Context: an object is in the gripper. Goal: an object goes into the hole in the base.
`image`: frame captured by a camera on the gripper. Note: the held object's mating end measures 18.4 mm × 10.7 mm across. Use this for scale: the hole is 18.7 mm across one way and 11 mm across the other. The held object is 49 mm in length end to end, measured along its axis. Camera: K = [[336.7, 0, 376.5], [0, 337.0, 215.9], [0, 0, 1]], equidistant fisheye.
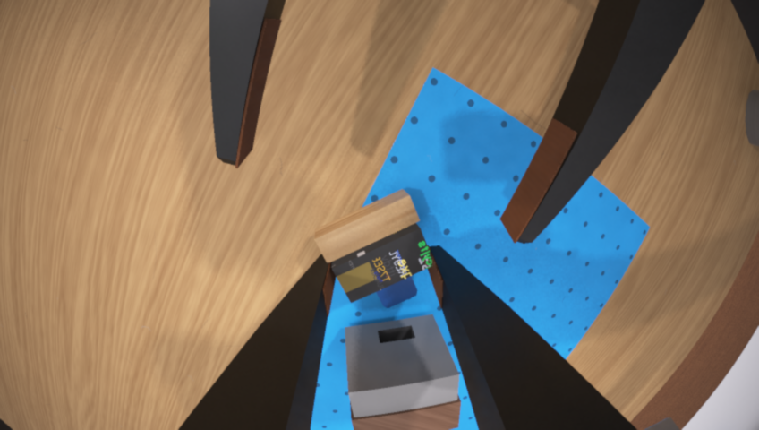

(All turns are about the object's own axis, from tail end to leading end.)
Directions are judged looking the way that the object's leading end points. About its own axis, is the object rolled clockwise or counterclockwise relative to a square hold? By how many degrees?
counterclockwise, 8°
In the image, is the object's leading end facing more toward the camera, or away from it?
away
